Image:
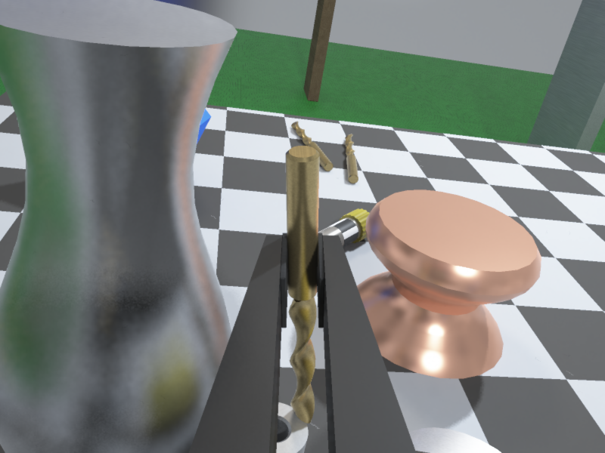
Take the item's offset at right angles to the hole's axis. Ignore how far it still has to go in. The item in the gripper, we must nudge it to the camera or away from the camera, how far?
To the camera, 8 mm.
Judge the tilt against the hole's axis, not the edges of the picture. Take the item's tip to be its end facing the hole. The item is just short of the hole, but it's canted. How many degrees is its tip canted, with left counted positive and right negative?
-8°
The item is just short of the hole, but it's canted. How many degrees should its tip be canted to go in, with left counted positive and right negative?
+8°
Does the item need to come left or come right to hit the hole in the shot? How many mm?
Left, 8 mm
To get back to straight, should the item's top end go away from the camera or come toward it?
Away
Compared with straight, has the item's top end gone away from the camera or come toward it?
Toward
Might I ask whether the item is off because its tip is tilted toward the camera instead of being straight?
No
